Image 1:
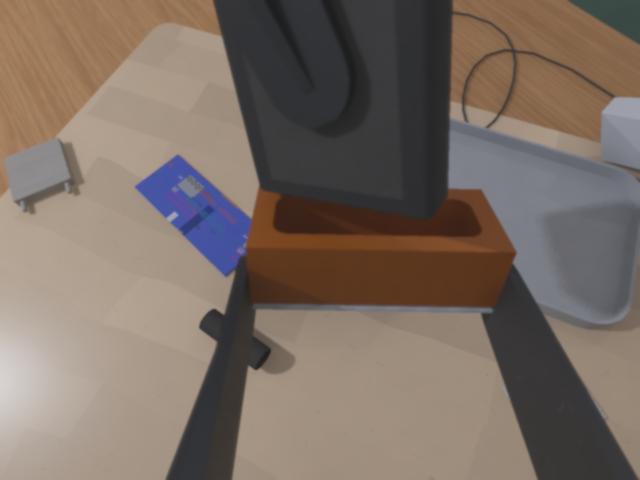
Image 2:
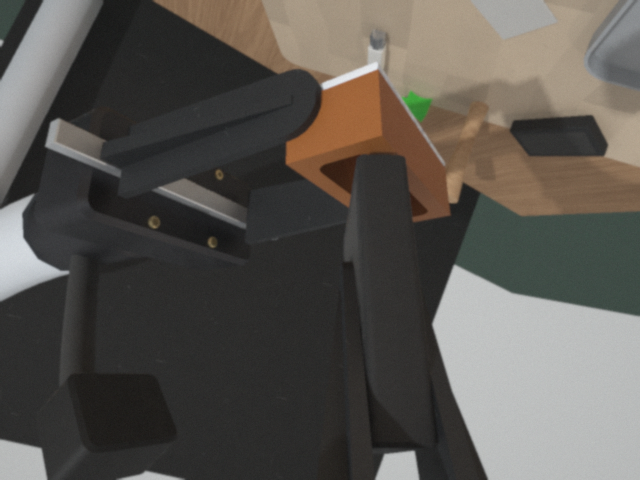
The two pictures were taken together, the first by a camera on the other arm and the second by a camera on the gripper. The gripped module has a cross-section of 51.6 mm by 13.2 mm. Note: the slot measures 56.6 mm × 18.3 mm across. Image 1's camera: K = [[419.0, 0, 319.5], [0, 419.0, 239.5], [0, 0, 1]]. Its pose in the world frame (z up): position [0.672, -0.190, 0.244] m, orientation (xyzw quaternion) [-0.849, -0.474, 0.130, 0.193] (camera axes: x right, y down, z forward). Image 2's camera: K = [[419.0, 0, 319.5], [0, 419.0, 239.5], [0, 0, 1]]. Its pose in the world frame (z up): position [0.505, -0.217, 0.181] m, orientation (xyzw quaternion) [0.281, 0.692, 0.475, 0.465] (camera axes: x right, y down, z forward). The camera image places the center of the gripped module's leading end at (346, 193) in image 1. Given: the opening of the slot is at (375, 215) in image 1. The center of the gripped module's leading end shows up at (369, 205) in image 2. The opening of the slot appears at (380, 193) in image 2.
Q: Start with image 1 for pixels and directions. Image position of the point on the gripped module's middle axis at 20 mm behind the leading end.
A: (337, 120)
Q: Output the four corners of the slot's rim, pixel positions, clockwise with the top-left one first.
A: (276, 195), (467, 199), (486, 237), (271, 233)
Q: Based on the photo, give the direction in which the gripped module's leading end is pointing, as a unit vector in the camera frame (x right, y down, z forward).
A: [0.15, 0.82, 0.55]
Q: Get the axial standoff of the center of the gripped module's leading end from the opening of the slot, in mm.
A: 7 mm
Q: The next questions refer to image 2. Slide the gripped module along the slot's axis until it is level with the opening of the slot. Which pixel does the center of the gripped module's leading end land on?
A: (368, 184)
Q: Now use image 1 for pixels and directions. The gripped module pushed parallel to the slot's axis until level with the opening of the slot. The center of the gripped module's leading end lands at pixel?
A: (344, 215)
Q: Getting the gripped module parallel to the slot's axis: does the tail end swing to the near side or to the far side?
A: near side
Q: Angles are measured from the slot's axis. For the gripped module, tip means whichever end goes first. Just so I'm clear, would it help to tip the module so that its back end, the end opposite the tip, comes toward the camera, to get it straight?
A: Yes
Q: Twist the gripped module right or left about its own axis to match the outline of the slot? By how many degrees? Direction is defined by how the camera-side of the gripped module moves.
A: right, 32°
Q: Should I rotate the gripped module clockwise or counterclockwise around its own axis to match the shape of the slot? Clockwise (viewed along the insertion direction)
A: counterclockwise
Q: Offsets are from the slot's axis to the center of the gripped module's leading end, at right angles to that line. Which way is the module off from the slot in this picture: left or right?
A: left
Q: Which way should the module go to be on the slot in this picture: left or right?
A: right
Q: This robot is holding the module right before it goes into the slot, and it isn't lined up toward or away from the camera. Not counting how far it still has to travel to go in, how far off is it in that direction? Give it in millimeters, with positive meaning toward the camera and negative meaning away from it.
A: +2 mm
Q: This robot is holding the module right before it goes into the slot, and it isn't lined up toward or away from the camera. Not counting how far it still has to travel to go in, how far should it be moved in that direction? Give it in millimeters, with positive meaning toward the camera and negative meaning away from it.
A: -2 mm
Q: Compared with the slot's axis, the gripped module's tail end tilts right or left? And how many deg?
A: left, 10°
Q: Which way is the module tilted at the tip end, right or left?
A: Right
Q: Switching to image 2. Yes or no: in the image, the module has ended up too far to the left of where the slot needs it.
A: Yes
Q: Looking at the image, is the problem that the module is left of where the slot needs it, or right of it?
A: It's left of it.
